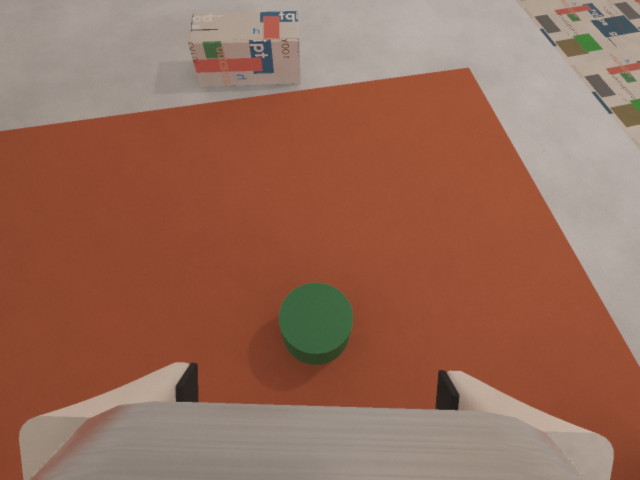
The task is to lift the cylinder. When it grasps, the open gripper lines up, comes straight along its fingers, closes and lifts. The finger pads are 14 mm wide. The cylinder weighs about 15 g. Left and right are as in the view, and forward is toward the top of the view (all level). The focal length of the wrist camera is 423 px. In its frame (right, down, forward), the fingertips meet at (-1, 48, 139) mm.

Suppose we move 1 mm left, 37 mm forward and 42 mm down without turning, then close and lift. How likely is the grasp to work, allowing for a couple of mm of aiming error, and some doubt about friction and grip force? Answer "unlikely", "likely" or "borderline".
likely

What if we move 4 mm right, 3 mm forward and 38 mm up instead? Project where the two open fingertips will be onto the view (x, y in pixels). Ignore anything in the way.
(180, 341) and (489, 350)

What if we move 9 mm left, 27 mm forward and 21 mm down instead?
(198, 323) and (392, 329)
